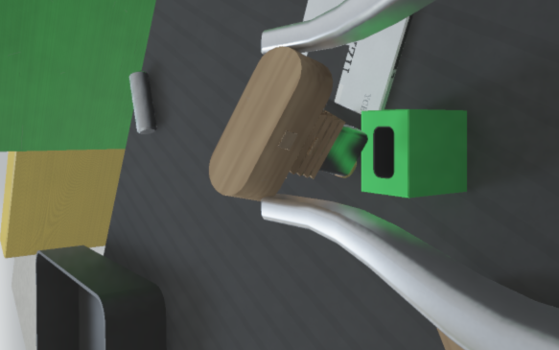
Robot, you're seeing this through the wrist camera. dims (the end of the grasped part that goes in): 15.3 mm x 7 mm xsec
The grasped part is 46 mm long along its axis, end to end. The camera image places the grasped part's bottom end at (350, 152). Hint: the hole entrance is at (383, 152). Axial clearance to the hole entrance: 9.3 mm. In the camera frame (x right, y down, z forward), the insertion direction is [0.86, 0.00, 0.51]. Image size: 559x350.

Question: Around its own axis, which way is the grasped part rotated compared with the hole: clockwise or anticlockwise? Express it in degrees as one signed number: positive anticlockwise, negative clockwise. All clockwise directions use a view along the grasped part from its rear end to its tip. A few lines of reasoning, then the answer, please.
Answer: Across its tip, its midline runs from (339, 172) to (362, 132)
Matched to the hole, that would run from (347, 175) to (353, 129)
So it's rolled about 25° clockwise
Answer: -25

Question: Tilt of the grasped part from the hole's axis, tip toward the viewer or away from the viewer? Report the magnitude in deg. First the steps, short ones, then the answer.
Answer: Tip at (350, 152)
30 mm back along its center line: (290, 133)
If it were straight, that would be at (274, 155)
The difference has a component of 13.5 px toward the viewer
At about 2.34 px/mm, that's 13.5 / 2.34 = 5.8 mm
Its rear end leans asin(5.8 / 30) = 11° that way, so its tip points away from the viewer
Answer: 11° away

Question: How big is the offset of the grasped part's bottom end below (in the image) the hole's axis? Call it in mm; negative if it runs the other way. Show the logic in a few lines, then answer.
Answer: Tip at (350, 152), hole at (383, 152)
Gap along the axis ≈ 9.3 mm
Pushed straight in, it lands at (370, 151)
Its miss has a component of 0.8 px toward the top of the picture
Scale that way ≈ 3.16 px/mm
Offset = 0.8 / 3.16 = 0.3 mm
Answer: -0.3

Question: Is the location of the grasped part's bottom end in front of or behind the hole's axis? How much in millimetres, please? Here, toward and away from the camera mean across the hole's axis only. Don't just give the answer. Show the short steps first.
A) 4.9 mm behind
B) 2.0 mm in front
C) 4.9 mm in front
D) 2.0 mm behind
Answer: Tip at (350, 152), hole at (383, 152)
Gap along the axis ≈ 9.3 mm
Pushed straight in, it lands at (370, 151)
Its miss has a component of 12.6 px away from the viewer
Scale that way ≈ 2.56 px/mm
Offset = 12.6 / 2.56 = 4.9 mm
Answer: A

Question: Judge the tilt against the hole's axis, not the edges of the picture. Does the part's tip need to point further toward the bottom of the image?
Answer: No

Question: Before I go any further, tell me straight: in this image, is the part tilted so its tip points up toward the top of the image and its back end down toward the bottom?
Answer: No

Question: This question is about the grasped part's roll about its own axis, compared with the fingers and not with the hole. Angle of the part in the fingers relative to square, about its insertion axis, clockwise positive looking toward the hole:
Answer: +26°

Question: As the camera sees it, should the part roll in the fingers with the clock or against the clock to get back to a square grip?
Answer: against the clock
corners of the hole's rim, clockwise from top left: (373, 126), (393, 127), (393, 178), (373, 176)
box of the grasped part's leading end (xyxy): [331, 127, 370, 177]
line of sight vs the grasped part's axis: 33°
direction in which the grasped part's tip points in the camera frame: [0.74, 0.20, 0.64]
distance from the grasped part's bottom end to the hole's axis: 4.9 mm
